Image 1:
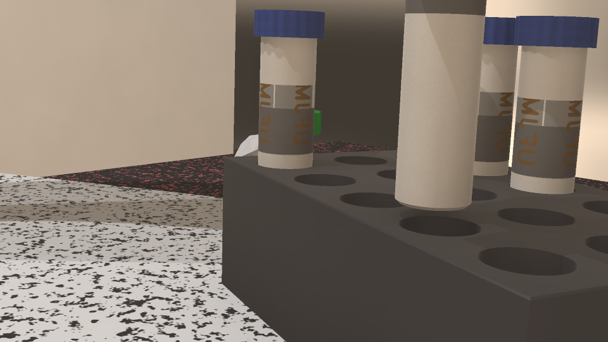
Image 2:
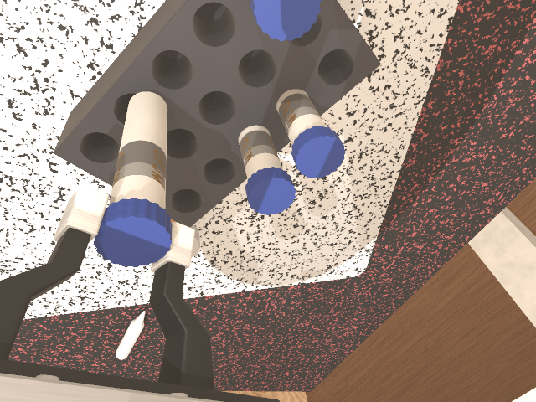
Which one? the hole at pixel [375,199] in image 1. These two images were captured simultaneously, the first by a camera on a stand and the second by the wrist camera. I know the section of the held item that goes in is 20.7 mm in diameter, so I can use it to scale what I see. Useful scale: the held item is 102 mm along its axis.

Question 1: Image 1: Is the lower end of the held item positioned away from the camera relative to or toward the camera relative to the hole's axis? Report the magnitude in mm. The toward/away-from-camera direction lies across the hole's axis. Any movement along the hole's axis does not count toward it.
Toward, 18 mm

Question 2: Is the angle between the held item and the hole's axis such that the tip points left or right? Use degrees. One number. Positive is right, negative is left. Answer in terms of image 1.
0
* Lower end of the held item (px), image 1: [432, 203]
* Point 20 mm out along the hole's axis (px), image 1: [378, 134]
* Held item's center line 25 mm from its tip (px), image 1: [438, 112]
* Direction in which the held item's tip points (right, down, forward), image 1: [-0.03, 0.98, 0.18]
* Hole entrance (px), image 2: [172, 70]
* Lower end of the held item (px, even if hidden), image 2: [148, 108]
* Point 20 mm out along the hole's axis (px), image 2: [172, 86]
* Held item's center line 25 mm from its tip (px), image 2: [145, 131]
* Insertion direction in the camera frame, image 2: [-0.20, -0.63, 0.75]
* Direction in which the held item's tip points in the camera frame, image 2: [-0.20, -0.63, 0.75]
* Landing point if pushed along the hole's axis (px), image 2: [148, 104]
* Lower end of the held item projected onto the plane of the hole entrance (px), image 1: [431, 217]

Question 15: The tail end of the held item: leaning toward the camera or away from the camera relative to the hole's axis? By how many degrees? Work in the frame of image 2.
0 degrees
